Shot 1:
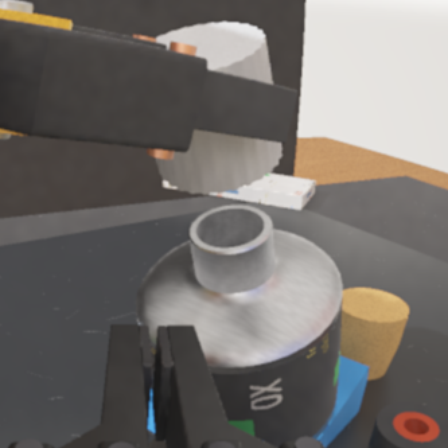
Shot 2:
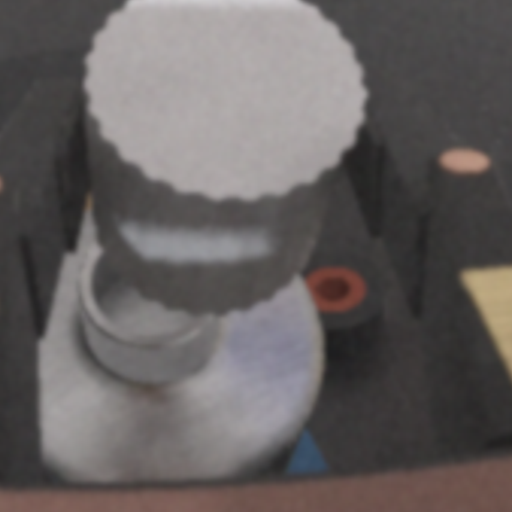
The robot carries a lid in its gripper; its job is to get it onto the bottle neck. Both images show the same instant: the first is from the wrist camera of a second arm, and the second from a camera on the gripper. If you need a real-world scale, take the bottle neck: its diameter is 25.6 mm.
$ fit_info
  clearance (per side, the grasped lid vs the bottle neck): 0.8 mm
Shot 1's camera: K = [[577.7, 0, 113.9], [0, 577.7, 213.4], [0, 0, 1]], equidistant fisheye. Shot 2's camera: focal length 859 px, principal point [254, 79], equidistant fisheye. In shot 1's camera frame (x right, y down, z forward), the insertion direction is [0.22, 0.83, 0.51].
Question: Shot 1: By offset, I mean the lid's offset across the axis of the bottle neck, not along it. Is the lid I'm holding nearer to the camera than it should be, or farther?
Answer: It's nearer than it should be.
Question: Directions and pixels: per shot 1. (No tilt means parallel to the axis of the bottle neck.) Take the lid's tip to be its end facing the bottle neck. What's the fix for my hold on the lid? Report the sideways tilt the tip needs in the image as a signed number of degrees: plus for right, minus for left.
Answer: -2°
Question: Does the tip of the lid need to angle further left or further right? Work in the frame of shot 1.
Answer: Further left
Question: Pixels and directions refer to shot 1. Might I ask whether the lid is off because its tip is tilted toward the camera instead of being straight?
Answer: No
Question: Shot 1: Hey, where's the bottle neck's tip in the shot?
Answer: [230, 227]
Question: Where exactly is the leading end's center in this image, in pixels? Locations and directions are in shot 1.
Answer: [219, 157]
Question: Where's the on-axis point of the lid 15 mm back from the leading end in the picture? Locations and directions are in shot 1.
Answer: [209, 106]
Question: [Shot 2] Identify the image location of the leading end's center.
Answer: [204, 212]
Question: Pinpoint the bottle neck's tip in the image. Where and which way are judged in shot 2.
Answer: [150, 281]
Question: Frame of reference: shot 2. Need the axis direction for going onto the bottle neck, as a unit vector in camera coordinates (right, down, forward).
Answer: [-0.08, 0.67, 0.73]
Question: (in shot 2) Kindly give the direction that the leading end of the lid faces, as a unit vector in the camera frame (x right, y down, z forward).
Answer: [-0.13, 0.62, 0.77]
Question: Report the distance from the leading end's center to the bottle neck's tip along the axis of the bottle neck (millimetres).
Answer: 28.8
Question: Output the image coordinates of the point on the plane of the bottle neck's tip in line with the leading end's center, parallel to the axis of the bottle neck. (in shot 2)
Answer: [199, 304]
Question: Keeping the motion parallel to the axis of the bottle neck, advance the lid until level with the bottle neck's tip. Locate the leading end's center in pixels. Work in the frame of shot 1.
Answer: [232, 245]
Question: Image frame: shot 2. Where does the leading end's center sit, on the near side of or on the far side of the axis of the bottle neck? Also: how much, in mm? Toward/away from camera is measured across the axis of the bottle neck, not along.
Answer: 4.5 mm to the near side
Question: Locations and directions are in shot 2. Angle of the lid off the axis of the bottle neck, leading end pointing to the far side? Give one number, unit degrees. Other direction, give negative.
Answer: 4
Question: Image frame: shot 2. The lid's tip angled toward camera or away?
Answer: away
